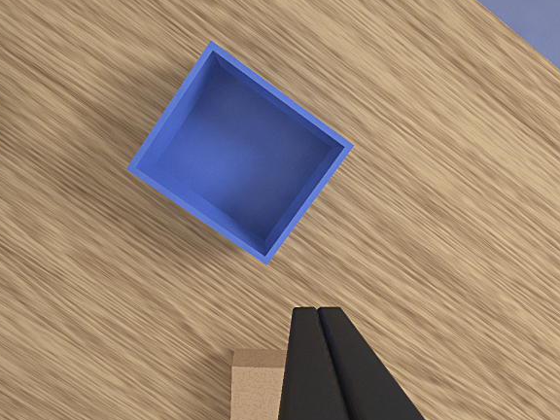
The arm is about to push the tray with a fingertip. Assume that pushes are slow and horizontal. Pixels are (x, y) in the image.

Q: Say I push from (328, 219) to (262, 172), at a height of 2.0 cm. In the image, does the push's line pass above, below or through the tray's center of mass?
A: Through it

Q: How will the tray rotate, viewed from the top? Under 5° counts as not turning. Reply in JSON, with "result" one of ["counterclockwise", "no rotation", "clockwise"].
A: {"result": "no rotation"}
